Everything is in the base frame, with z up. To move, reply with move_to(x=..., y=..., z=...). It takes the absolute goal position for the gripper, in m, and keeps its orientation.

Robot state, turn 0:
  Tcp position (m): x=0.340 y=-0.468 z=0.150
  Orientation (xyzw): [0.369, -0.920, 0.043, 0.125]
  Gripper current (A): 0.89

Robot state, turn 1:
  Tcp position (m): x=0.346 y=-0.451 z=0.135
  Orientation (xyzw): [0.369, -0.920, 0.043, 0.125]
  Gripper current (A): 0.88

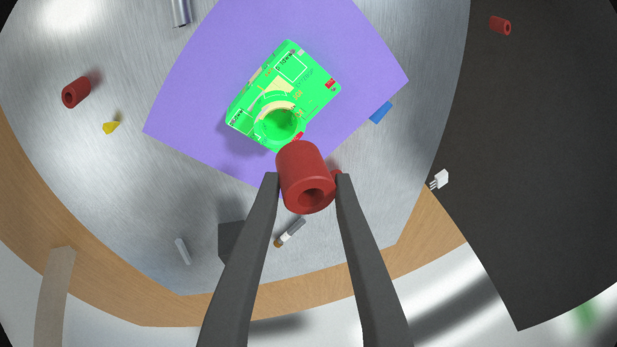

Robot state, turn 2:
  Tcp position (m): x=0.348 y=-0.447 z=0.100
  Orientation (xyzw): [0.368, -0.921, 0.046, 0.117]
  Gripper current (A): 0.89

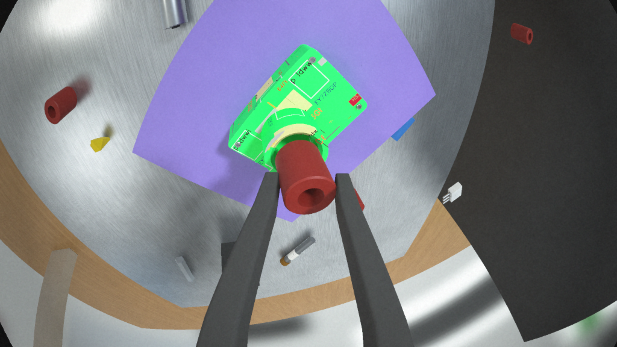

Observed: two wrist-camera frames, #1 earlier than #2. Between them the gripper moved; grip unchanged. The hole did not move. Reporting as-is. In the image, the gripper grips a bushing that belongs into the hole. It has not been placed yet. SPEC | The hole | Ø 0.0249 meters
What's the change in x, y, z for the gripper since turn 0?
x=0.008 y=0.021 z=-0.050
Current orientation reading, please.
[0.368, -0.921, 0.046, 0.117]
